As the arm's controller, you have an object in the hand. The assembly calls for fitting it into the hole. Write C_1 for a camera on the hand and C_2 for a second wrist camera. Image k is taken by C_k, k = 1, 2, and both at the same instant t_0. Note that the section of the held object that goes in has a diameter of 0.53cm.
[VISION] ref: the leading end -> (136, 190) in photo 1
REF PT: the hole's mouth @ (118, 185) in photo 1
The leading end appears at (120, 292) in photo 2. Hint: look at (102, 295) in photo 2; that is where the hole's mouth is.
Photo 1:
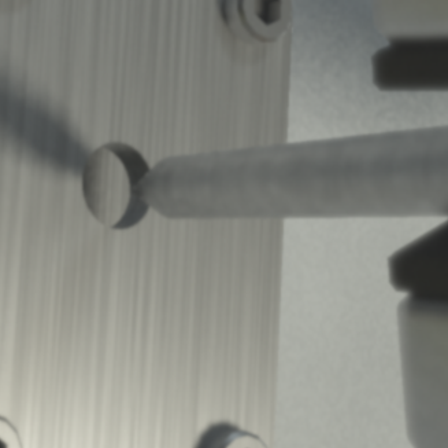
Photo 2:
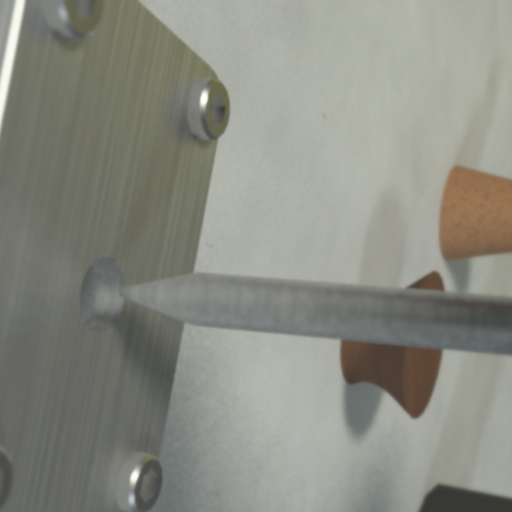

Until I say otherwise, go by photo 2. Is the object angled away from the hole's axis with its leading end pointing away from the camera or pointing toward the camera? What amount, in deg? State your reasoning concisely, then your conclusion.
If it were straight, the object would be seen about 57° from end-on
It's seen about 70° from end-on
Its back end leans 70 - 57 = 13° away from the camera, so its leading end points toward the camera
Answer: toward, 13°
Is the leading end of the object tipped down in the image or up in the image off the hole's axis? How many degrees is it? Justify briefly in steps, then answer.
Leading end at (120, 292)
30 mm back along its center line: (429, 319)
If it were straight, that would be at (416, 329)
The difference has a component of 12.4 px up in the image
At about 11.38 px/mm, that's 12.4 / 11.38 = 1.1 mm
Its back end leans asin(1.1 / 30) = 2° that way, so its leading end points down in the image
Answer: down, 2°
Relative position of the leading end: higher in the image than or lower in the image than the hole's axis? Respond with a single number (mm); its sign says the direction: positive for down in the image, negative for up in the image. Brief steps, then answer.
Leading end at (120, 292), hole at (102, 295)
Gap along the axis ≈ 2.3 mm
Pushed straight in, it lands at (101, 290)
Its miss has a component of 5.4 px up in the image
Scale that way ≈ 9.88 px/mm
Offset = 5.4 / 9.88 = 0.5 mm
Answer: -0.5
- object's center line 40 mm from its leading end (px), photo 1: (410, 173)
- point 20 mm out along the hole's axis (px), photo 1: (275, 169)
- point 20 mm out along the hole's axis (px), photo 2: (283, 318)
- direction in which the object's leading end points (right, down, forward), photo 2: [-0.96, -0.10, 0.26]
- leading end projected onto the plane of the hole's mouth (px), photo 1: (120, 191)
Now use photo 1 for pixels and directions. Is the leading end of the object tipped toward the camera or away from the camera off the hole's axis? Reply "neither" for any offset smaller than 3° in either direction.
away
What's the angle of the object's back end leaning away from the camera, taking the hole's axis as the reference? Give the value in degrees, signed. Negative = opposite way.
-14
